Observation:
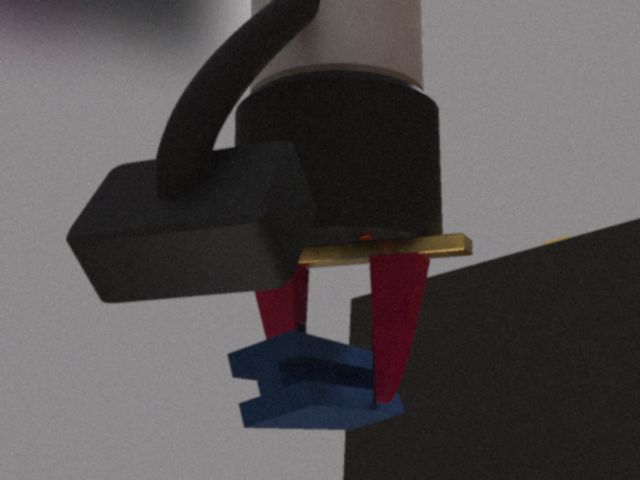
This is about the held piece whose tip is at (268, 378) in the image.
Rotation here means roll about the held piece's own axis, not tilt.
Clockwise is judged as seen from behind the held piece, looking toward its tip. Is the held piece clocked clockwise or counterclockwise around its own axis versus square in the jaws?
Clockwise
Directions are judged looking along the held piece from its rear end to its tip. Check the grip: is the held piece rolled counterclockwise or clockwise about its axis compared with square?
Clockwise
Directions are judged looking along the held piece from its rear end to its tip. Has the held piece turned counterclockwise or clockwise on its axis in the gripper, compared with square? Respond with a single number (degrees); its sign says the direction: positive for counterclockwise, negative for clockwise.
-16.0
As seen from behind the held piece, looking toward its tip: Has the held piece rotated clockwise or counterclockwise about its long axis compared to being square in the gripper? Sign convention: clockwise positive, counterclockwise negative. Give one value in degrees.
16.0
